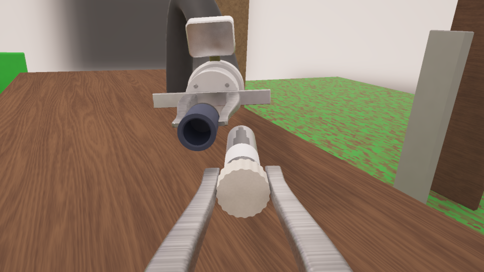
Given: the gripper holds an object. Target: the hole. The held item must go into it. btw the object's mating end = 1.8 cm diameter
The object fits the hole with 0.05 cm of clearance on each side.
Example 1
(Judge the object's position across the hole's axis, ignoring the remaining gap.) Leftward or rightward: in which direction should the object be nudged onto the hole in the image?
Leftward
